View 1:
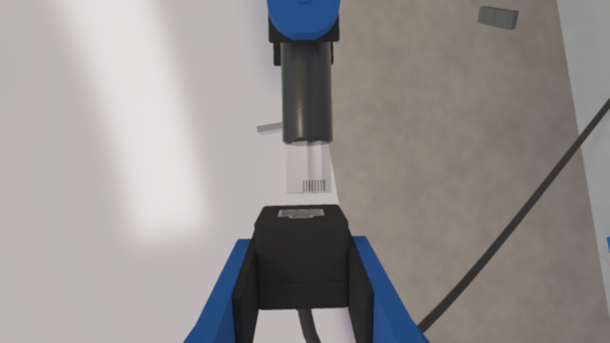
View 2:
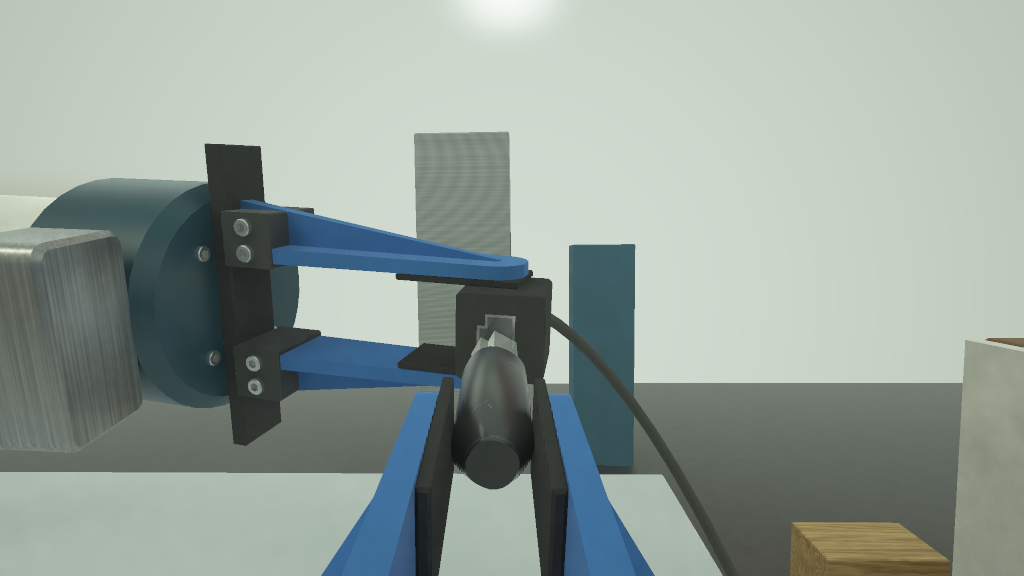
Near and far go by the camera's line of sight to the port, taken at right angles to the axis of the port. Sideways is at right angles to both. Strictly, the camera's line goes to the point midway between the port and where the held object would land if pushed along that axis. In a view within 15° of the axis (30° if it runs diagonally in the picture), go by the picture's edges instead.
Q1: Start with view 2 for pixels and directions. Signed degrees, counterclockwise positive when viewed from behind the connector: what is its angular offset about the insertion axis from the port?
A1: -28
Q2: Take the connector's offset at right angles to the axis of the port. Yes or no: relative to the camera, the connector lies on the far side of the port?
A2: Yes
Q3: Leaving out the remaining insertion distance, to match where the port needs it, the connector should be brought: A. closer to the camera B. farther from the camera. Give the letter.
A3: A
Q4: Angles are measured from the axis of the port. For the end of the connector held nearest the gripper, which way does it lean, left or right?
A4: right
